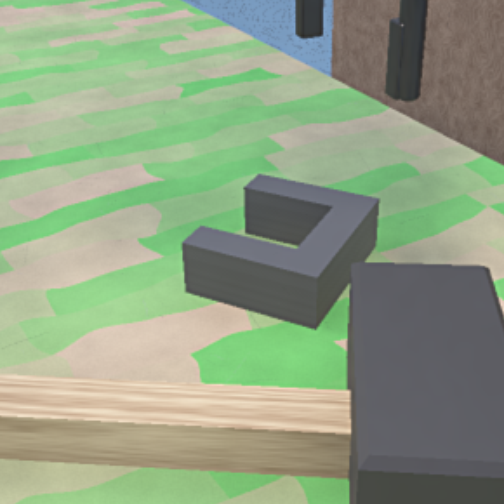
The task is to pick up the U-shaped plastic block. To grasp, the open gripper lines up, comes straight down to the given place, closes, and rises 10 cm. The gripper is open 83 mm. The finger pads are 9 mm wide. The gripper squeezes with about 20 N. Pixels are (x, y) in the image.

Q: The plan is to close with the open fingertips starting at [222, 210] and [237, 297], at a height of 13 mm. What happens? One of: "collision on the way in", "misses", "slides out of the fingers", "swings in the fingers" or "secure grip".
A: secure grip
